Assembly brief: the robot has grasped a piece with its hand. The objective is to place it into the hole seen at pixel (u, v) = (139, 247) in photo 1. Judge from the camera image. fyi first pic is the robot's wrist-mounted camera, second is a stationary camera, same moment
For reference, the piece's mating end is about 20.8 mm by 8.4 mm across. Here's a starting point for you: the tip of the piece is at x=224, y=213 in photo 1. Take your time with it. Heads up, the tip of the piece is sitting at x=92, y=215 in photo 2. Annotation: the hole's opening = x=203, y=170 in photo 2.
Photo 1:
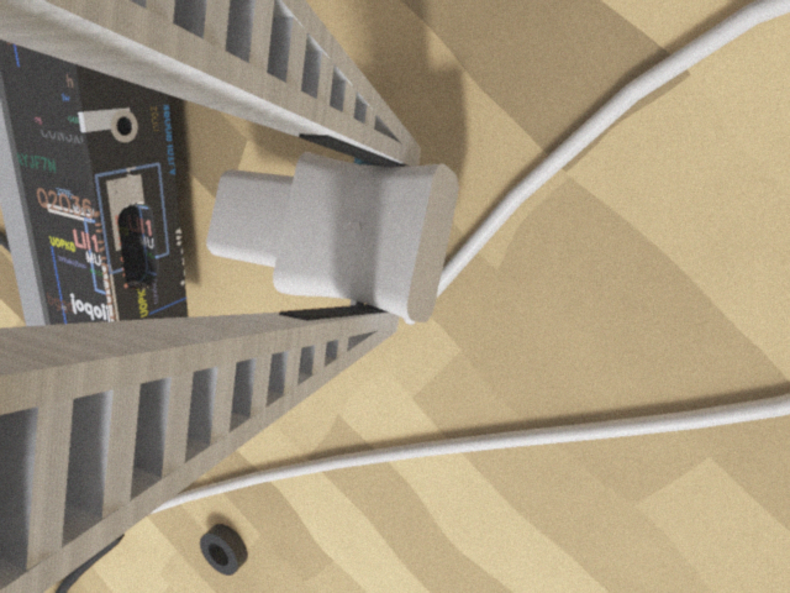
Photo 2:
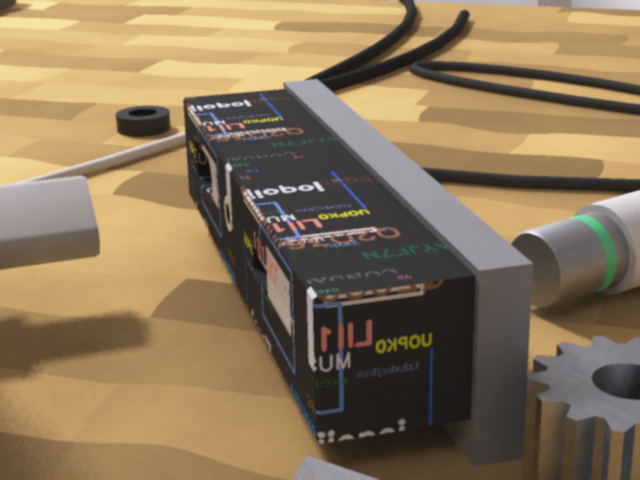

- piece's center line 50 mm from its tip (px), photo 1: x=410, y=241
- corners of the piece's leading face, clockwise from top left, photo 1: x=222, y=168, x=244, y=177, x=227, y=255, x=204, y=250
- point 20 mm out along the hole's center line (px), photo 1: x=195, y=262
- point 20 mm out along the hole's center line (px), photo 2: x=119, y=179
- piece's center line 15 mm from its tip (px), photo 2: x=24, y=223
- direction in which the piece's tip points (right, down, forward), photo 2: [0.95, -0.13, 0.28]
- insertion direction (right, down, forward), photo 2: [0.96, -0.12, 0.24]
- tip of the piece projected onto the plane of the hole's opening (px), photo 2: x=214, y=201
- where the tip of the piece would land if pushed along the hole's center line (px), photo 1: x=143, y=195

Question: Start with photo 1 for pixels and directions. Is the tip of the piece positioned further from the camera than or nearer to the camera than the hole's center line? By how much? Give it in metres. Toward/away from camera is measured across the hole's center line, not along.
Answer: nearer, 0.0025 m

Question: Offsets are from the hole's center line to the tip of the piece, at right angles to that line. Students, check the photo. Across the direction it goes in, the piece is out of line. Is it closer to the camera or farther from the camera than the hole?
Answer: Closer

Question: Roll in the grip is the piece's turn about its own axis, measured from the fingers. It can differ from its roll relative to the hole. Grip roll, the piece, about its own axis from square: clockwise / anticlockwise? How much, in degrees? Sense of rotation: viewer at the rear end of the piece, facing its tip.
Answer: clockwise, 7.8°

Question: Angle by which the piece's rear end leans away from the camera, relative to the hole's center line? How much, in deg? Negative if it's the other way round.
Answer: -1.2

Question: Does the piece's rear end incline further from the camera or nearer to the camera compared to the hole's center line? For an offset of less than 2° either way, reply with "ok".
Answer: ok

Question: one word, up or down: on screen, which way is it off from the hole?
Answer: up

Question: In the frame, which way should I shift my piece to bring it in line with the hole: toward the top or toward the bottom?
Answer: bottom

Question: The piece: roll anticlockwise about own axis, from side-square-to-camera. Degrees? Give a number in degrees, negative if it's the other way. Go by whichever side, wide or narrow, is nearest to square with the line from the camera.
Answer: -7.2

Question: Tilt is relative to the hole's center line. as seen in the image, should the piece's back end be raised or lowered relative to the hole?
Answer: it should be lowered.

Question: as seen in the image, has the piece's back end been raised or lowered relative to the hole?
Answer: it's been raised.

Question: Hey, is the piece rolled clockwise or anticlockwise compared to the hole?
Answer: clockwise

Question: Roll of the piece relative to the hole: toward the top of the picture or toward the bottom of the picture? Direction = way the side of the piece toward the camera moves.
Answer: up
